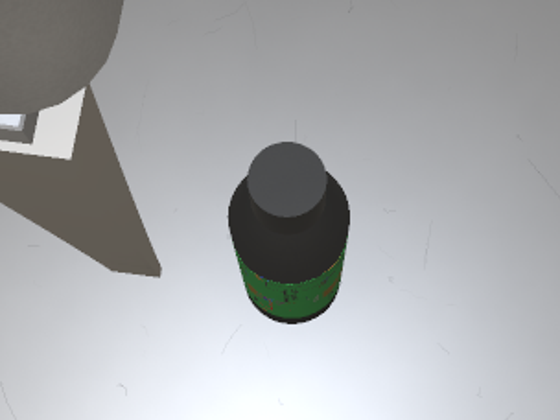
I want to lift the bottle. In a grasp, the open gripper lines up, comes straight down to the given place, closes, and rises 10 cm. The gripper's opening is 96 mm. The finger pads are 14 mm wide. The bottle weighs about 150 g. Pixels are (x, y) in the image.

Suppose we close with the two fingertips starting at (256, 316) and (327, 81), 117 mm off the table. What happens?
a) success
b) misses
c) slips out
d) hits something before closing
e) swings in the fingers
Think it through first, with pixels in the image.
Way in: clear.
The fingers overlap it by 20 mm from their tips.
Width at the pads: 27 mm
Once gripped, the pads press on it head-on.
Weight: about 150 g
Center of mass: (290, 243), 2 mm horizontally from the middle of where it's gripped
The pads can hold that.
Answer: a
